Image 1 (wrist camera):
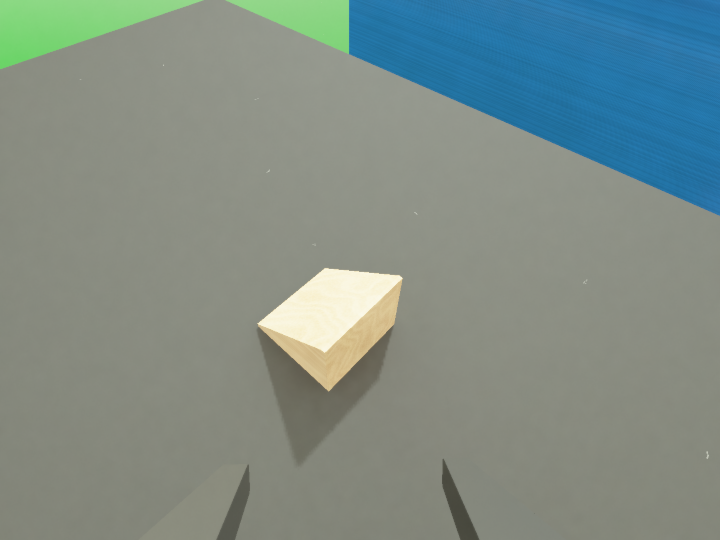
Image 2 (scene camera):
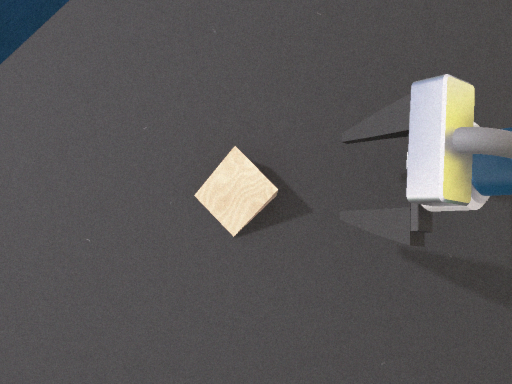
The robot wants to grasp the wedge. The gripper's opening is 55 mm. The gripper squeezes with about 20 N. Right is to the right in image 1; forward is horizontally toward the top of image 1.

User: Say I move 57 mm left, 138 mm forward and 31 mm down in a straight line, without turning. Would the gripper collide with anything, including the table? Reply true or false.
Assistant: false
